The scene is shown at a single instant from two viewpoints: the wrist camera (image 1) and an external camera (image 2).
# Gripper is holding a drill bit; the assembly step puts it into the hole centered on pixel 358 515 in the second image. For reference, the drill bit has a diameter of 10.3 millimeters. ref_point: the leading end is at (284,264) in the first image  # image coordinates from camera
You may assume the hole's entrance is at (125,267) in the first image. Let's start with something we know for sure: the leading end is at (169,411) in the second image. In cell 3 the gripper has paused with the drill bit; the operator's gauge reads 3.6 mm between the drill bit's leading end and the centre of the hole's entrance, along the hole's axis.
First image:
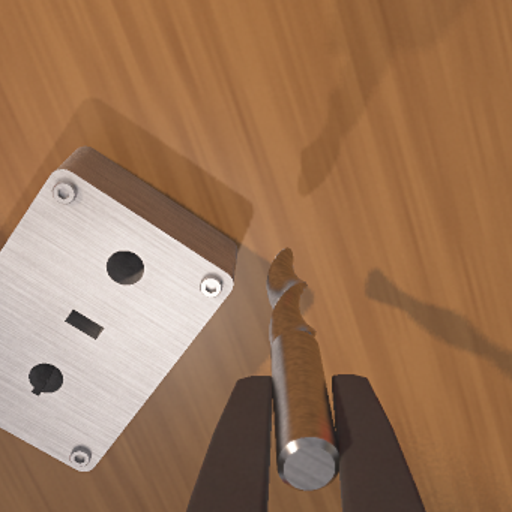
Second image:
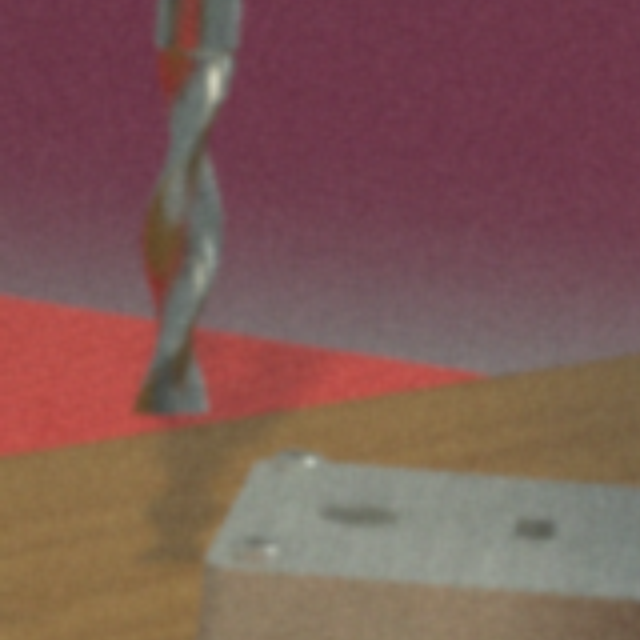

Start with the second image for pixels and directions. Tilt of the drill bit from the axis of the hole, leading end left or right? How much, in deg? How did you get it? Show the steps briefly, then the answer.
Leading end at (169,411)
50 mm back along its center line: (197,35)
If it were straight, that would be at (213,37)
The difference has a component of 16.3 px left
At about 7.93 px/mm, that's 16.3 / 7.93 = 2.1 mm
Its tail end leans asin(2.1 / 50) = 2° that way, so its leading end points right
Answer: right, 2°
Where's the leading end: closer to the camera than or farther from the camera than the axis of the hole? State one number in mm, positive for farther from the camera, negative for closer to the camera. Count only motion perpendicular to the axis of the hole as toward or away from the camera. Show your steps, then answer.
The second image: leading end at (169,411), hole at (358,515)
The first image: leading end at (284,264), hole at (125,267)
Let g be the gap along the axis, d the offset away from the second image's camera, and s the offset to the right in the second image
s ≈ -24.6 mm
In the second image it looks 11.8 mm out along the axis: 0.97 g + 0.23 d + 0.01 s = 11.8
In the first image it looks 37.6 mm across the axis (right is positive): 1.0 d - 0.07 s = 37.6
Solving: g = 3.9 mm, d = 35.9 mm
Answer: 35.9
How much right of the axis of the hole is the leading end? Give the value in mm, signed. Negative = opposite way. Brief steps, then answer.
Leading end at (169,411), hole at (358,515)
Gap along the axis ≈ 3.6 mm
Pushed straight in, it lands at (166,438)
Its miss has a component of 200.0 px left
Scale that way ≈ 8.11 px/mm
Offset = 200.0 / 8.11 = 24.7 mm
Answer: -24.7
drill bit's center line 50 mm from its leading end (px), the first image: (295,355)
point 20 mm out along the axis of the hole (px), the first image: (109,300)
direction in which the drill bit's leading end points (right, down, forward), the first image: [-0.05, -0.31, 0.95]
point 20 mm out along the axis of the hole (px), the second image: (377,356)
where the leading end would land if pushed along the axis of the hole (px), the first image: (284,259)
